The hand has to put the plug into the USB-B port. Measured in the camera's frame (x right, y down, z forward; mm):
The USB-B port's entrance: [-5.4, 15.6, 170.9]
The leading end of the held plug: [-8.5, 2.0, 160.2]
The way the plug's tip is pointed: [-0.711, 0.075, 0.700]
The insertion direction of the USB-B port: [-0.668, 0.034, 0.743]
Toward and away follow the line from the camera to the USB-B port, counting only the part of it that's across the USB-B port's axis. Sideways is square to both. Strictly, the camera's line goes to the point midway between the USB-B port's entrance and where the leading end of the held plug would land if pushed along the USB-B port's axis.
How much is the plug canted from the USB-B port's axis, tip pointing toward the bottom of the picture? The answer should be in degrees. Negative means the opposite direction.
2.5
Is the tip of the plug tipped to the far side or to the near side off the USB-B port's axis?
near side
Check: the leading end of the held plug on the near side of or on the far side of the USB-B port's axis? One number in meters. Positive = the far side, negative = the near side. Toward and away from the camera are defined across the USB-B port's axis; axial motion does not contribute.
-0.0100
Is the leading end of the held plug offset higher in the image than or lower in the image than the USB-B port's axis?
higher
